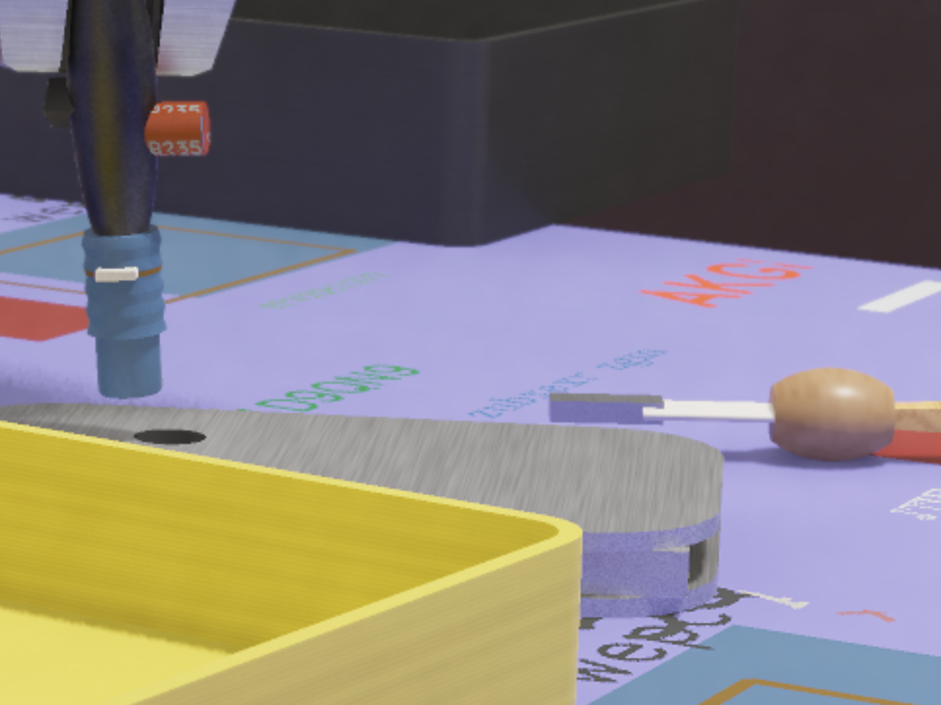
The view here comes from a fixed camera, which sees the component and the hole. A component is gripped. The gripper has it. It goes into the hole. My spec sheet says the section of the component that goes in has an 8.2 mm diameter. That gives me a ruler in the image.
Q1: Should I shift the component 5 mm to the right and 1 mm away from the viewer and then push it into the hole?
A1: Not yet. Swing the component's upper end 4 deg to the right and 3 deg away from the viewer, pivoting on its leading end. Then make that move, and push it straight in.
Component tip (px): x=130, y=391
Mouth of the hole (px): x=170, y=436
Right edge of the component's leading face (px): x=161, y=389
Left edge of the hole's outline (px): x=133, y=436
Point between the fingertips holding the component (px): x=97, y=70
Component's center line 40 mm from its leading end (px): x=112, y=86
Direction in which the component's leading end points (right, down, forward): [0.02, 0.98, 0.22]
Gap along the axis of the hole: 6 mm
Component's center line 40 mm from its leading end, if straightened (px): x=137, y=84
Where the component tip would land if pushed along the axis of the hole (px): x=129, y=437
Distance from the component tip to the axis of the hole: 5 mm
